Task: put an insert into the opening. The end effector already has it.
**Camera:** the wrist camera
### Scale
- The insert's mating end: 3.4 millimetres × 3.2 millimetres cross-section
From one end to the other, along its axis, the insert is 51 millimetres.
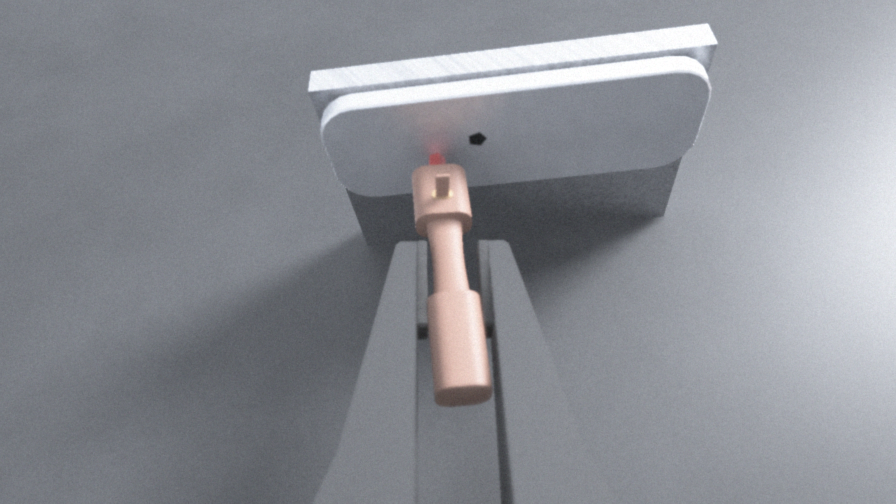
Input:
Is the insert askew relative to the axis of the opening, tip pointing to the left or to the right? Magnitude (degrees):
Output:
Left, 3 degrees
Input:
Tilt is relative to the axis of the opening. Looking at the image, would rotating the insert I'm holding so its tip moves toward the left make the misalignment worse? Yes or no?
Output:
Yes
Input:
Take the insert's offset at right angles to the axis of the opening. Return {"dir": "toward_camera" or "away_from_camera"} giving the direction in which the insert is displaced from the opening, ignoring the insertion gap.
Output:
{"dir": "away_from_camera"}
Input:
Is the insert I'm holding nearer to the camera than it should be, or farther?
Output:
It's farther than it should be.
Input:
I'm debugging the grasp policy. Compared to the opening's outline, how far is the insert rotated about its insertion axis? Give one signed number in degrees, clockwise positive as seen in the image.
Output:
7°
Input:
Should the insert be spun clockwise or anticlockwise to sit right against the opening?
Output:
anticlockwise
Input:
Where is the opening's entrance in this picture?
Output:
[477, 139]
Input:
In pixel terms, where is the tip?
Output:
[436, 158]
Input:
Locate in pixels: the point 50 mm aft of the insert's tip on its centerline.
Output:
[462, 388]
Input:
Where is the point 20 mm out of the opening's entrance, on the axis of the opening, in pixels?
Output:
[485, 217]
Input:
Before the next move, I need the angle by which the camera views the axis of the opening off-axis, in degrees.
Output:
44 degrees
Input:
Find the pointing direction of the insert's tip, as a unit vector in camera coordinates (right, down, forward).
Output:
[-0.09, -0.81, 0.57]
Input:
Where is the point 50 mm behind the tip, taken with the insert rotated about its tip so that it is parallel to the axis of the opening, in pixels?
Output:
[446, 389]
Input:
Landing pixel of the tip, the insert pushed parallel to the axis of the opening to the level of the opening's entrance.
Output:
[436, 157]
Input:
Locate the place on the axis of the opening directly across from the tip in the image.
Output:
[477, 140]
